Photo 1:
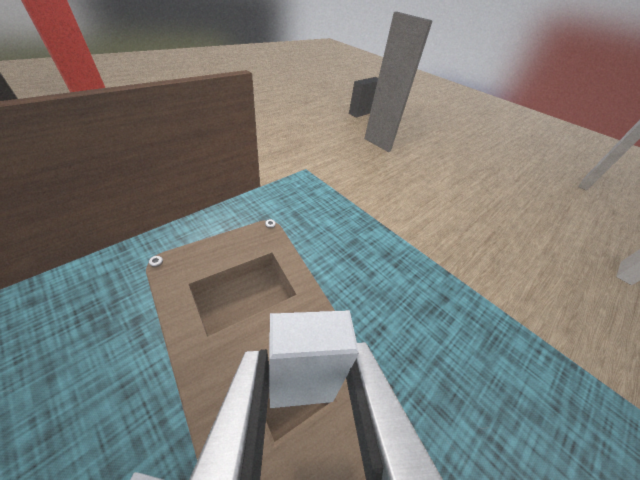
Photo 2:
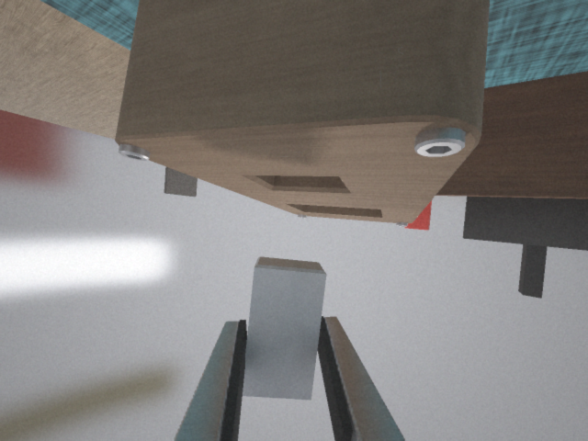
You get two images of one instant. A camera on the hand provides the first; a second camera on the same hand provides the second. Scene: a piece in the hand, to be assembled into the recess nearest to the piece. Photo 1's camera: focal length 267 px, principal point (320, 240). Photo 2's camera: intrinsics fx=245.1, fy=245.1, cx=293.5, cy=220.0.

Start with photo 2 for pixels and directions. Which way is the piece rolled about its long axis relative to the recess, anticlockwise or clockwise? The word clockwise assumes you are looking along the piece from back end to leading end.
clockwise
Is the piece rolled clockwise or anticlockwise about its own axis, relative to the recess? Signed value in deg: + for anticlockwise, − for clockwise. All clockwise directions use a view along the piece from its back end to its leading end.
-25.7
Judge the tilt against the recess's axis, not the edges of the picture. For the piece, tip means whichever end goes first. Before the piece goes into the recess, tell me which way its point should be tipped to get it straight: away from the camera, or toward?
Away
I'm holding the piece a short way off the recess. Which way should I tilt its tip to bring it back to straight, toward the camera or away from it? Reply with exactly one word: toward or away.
away
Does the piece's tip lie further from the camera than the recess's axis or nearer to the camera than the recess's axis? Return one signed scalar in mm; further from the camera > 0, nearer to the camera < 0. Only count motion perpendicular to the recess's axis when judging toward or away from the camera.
0.3
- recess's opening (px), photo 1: (295, 398)
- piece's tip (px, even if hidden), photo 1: (300, 387)
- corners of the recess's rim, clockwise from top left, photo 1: (256, 396), (312, 361), (333, 400), (274, 442)
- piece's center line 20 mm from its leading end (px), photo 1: (306, 362)
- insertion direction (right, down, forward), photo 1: [-0.16, 0.61, 0.78]
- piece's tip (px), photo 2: (290, 263)
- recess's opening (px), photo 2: (299, 184)
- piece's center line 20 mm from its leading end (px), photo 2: (282, 329)
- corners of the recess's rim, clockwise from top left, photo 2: (247, 176), (335, 177), (346, 192), (273, 189)
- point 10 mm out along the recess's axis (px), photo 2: (295, 218)
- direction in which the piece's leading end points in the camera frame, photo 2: [0.11, -0.99, -0.07]
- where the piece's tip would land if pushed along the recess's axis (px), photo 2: (299, 185)
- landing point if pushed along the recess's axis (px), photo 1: (294, 397)
